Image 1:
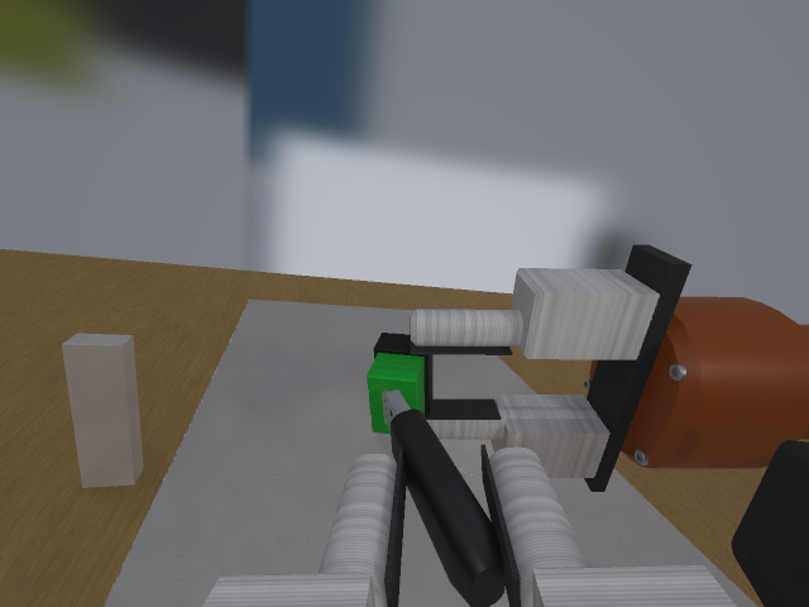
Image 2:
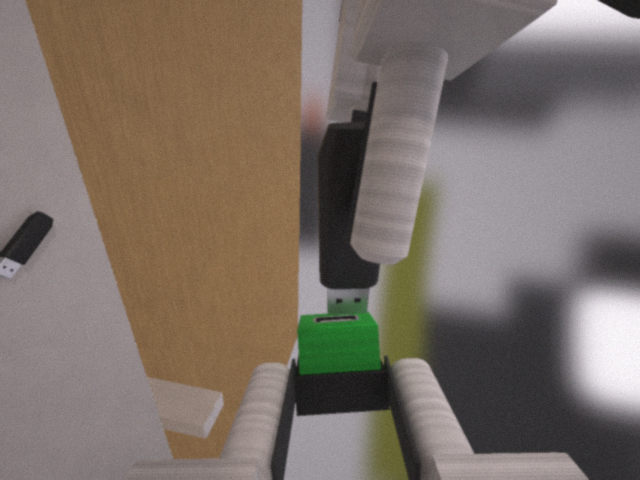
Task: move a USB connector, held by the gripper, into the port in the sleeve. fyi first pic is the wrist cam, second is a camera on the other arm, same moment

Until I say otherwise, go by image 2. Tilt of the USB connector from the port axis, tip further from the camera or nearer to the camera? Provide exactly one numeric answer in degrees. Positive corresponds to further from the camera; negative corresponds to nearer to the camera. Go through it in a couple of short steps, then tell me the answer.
If it were straight, the USB connector would be seen about 77° from end-on
It's seen about 44° from end-on
Its rear end leans 77 - 44 = 33° nearer to the camera, so its tip points further from the camera
Final answer: 33

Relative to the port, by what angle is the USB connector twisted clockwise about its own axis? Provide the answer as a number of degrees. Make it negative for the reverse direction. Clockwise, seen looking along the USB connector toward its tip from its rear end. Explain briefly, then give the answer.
Across its tip, its midline runs from (327,309) to (366,308)
Matched to the port, that would run from (327,309) to (366,308)
So it's rolled about 0°
Final answer: 0

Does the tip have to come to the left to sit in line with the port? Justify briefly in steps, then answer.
Tip at (346,309), port at (335,318)
Gap along the axis ≈ 3.0 mm
Pushed straight in, it lands at (347,318)
Its miss has a component of 11.3 px to the right
Scale that way ≈ 3.25 px/mm
Offset = 11.3 / 3.25 = 3.5 mm
Final answer: yes

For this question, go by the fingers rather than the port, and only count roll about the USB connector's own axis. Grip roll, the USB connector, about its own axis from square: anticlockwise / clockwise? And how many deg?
clockwise, 3°
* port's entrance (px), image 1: (393,408)
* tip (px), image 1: (392,406)
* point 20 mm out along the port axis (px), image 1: (375,459)
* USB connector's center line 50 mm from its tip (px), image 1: (480,570)
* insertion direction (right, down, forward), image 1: [0.21, -0.44, 0.87]
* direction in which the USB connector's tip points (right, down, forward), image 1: [-0.35, -0.37, 0.86]
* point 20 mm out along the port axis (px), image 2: (331,254)
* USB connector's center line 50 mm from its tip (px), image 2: (356,140)
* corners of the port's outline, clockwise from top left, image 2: (316,318), (354,315), (356,319), (316,322)
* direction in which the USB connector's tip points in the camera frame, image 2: [0.01, 0.84, 0.54]
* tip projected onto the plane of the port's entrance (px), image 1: (395,400)

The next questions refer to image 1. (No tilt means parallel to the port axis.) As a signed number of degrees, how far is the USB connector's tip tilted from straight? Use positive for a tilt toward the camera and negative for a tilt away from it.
-13°

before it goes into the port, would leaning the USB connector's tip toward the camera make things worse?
no
